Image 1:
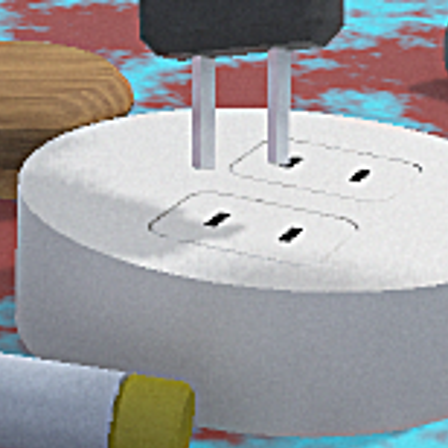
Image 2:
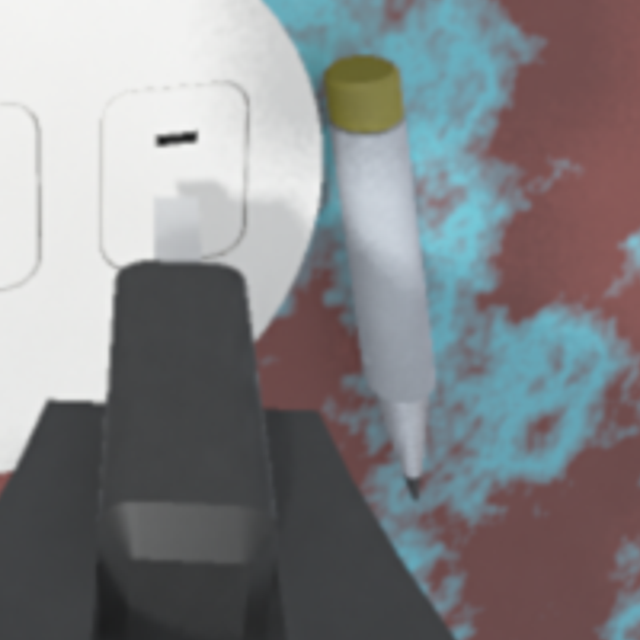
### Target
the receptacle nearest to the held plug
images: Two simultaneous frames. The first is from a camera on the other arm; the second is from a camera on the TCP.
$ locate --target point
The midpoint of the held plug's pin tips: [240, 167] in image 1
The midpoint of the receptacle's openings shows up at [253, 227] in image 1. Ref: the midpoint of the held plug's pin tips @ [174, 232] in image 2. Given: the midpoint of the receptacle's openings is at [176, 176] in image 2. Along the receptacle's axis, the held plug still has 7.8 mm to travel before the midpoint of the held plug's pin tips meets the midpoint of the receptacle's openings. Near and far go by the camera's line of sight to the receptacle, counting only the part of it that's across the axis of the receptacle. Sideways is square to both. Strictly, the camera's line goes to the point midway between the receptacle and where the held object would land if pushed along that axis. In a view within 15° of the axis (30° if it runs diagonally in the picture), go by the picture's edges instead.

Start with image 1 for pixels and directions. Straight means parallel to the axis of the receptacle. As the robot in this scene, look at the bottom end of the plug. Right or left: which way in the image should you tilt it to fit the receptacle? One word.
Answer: left

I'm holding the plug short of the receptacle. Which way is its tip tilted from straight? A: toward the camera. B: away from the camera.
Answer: A

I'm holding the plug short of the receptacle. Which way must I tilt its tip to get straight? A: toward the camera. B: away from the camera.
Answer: B

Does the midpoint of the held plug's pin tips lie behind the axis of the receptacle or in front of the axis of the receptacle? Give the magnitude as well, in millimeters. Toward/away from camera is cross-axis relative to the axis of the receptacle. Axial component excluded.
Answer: behind, 4.0 mm

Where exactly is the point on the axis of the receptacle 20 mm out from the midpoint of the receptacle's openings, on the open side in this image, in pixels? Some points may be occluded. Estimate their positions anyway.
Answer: [268, 94]

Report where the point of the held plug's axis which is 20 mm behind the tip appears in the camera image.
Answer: [241, 27]

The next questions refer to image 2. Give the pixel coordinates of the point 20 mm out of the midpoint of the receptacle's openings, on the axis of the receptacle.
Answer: [222, 252]

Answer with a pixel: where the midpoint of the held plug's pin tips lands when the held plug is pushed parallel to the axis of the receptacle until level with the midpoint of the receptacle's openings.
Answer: [159, 204]

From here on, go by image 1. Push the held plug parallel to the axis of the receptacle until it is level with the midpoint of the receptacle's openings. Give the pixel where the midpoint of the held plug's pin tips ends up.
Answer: [235, 216]
